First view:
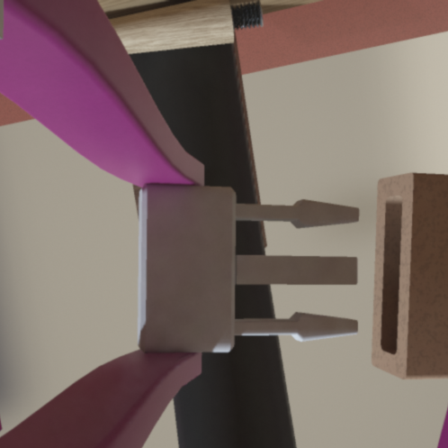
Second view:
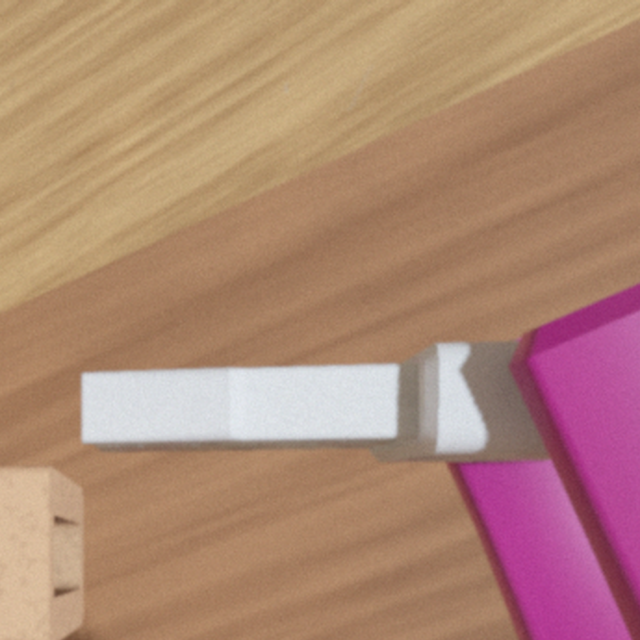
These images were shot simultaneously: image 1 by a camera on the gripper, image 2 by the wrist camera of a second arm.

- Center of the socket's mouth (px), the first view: [391, 274]
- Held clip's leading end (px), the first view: [352, 270]
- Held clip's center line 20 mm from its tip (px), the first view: [270, 269]
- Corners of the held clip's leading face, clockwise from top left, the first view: [347, 210], [359, 207], [357, 334], [346, 331]
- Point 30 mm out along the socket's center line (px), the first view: [255, 273]
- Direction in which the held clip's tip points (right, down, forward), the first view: [0.98, 0.01, 0.21]
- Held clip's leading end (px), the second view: [92, 416]
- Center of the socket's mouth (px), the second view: [68, 556]
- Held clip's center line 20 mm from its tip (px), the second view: [295, 412]
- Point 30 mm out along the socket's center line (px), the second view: [374, 556]
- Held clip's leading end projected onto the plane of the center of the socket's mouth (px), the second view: [68, 417]
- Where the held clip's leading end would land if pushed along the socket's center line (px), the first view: [362, 271]
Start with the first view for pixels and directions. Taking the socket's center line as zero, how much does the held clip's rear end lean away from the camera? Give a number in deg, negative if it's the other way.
0
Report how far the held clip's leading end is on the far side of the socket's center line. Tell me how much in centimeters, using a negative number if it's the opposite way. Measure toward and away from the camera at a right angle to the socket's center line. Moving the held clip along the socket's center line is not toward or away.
1.44
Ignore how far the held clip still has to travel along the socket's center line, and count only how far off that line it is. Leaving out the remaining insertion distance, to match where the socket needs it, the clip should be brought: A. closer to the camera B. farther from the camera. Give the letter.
A
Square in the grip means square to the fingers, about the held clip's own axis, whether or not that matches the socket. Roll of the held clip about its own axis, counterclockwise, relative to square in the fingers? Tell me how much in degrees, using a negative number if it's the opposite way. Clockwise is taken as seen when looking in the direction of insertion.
0
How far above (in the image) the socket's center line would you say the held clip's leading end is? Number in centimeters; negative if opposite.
0.08
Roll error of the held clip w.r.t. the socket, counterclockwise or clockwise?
Counterclockwise
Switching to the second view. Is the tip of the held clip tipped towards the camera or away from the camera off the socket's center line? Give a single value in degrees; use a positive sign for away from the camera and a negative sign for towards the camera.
0
